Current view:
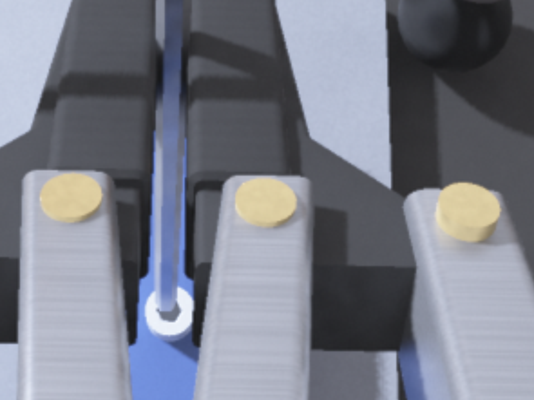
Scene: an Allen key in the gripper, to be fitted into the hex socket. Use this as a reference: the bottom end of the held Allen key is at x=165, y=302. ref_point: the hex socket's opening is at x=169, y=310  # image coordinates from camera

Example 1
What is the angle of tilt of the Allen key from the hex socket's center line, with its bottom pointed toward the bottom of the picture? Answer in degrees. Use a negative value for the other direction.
+8
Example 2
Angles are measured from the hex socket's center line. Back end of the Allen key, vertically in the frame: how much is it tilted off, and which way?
8°, up
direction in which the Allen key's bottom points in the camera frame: [-0.03, 0.56, 0.83]
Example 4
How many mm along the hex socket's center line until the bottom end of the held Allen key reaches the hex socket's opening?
Hard to tell when looking along the axis: probably 1 to 19 mm. A look from the side would help.
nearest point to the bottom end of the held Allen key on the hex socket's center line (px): x=169, y=304
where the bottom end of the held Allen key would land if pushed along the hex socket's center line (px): x=166, y=307
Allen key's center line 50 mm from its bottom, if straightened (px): x=153, y=200
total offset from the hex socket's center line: 0.6 mm
